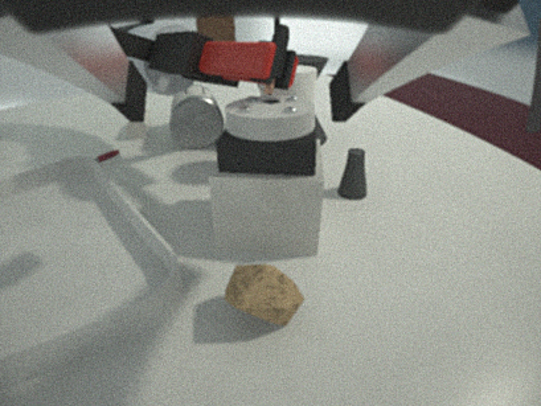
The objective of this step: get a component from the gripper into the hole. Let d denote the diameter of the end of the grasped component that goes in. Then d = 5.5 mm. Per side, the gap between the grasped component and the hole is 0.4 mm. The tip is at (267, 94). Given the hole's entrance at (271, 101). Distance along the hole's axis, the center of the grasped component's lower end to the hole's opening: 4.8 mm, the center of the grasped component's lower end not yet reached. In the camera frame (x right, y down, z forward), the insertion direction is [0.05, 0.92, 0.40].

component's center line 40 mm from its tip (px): (282, 31)
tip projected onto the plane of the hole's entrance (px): (267, 102)
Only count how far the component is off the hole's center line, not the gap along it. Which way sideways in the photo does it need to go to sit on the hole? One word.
right
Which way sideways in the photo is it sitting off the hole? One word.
left
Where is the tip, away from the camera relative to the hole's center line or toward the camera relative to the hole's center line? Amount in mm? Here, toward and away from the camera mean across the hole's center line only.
Hard to tell from this view: somewhere between 6.0 mm toward and 8.0 mm away. A closer look or another angle would help.
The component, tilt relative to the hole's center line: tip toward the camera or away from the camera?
toward
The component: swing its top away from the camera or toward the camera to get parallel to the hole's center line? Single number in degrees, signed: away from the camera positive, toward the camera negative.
-17
